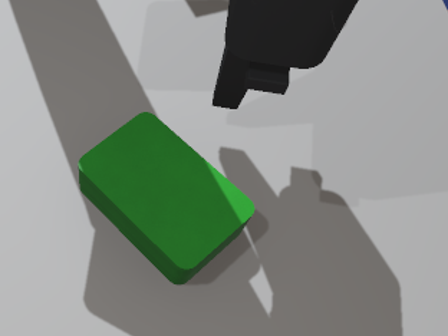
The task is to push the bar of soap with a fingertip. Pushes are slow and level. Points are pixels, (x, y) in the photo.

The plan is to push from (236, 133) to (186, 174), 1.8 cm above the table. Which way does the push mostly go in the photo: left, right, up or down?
left

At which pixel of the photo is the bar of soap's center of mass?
(161, 196)

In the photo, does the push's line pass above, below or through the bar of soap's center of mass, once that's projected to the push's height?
Through it

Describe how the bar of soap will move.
It slides along with almost no turn.
